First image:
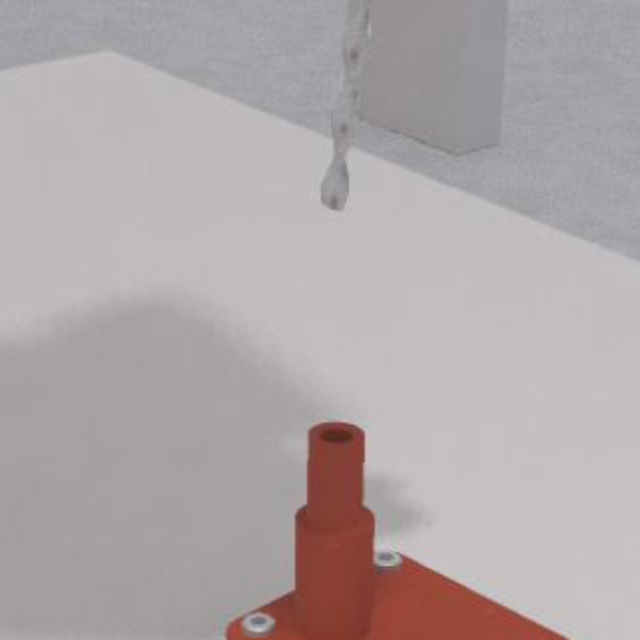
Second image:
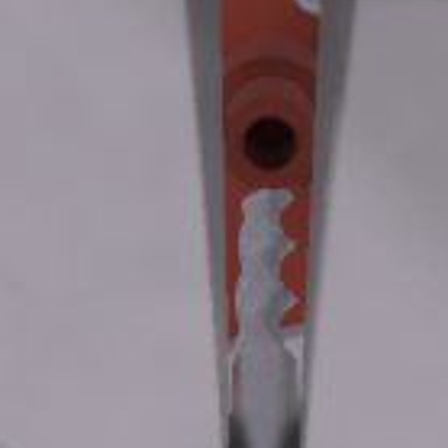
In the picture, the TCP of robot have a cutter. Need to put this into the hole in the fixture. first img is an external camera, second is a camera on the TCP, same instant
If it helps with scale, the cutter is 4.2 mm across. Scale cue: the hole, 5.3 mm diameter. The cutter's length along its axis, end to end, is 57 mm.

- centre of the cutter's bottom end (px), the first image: [332, 207]
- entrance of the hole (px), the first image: [336, 434]
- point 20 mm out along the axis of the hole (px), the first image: [338, 317]
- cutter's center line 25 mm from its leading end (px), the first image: [358, 32]
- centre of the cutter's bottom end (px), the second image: [267, 200]
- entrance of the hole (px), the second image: [269, 144]
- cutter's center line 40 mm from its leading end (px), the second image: [264, 428]
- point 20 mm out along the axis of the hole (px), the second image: [268, 179]
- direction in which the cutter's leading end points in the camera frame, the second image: [0.01, -0.51, 0.86]
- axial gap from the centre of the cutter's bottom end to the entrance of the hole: 37.7 mm
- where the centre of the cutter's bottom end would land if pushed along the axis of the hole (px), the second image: [269, 129]
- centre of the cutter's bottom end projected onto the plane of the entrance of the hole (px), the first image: [328, 436]
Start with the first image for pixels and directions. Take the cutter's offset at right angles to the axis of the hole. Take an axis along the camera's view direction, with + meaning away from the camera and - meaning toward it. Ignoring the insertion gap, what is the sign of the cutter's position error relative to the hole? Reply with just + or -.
-
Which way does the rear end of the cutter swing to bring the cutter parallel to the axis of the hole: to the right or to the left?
left
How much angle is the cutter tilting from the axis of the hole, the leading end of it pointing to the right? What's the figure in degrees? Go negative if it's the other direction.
-8
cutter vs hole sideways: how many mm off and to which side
1.2 mm, left
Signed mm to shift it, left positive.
-1.2 mm
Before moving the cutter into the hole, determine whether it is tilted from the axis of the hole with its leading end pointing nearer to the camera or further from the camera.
nearer
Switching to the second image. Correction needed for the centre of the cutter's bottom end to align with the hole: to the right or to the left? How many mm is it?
0.0 mm
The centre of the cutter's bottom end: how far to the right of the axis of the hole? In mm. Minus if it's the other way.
0.0
